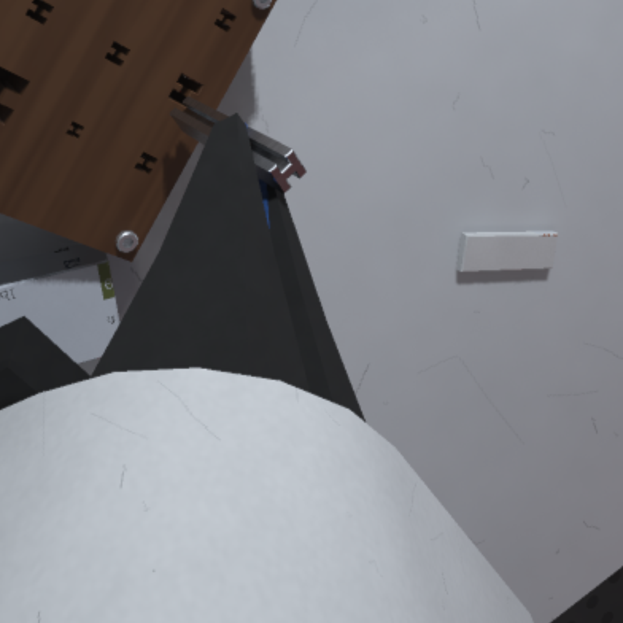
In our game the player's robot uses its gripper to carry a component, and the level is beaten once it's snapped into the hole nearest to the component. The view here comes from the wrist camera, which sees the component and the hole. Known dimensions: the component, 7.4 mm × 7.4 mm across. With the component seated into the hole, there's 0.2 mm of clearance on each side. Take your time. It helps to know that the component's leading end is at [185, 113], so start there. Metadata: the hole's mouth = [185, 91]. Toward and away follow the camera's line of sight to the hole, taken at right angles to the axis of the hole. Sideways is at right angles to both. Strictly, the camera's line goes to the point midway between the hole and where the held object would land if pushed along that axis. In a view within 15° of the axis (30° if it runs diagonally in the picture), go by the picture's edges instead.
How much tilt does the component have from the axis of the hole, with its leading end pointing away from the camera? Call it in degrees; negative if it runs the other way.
-2

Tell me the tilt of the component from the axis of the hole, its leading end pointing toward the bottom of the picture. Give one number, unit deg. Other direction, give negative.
+1

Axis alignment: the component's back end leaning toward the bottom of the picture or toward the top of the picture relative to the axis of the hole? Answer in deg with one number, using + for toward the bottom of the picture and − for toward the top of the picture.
-1

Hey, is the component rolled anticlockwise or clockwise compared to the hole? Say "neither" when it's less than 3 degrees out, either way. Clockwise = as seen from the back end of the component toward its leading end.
clockwise
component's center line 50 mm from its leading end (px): [280, 167]
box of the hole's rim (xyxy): [170, 74, 201, 108]
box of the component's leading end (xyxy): [170, 95, 200, 131]
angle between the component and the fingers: 33 degrees
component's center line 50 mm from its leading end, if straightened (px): [274, 168]
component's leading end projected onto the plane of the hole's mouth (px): [176, 108]
